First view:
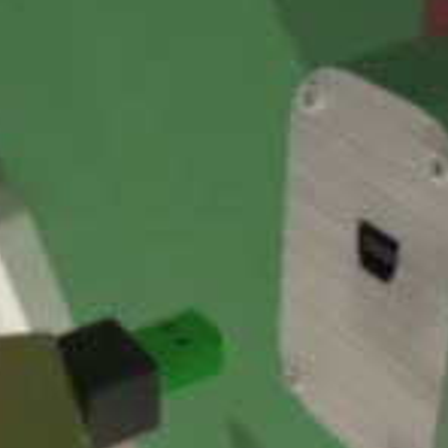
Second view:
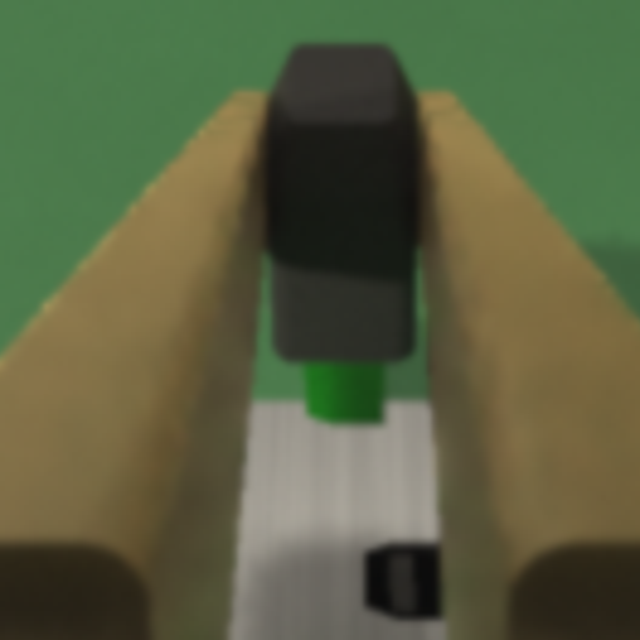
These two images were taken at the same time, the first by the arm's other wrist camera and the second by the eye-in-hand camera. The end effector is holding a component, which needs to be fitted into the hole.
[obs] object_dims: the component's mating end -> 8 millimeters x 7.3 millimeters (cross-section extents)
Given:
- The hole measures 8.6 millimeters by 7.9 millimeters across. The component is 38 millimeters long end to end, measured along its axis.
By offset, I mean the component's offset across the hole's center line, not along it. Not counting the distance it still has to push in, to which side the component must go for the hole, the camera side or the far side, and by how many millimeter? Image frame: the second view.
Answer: To the camera side, 2 mm.
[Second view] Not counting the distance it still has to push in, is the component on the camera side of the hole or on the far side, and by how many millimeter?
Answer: On the far side, 2 mm.
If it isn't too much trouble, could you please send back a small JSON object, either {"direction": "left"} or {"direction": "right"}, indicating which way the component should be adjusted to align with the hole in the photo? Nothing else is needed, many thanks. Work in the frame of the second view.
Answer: {"direction": "right"}
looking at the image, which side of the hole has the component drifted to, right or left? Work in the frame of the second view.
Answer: left
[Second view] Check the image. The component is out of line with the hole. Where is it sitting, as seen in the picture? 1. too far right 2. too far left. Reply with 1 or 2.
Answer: 2
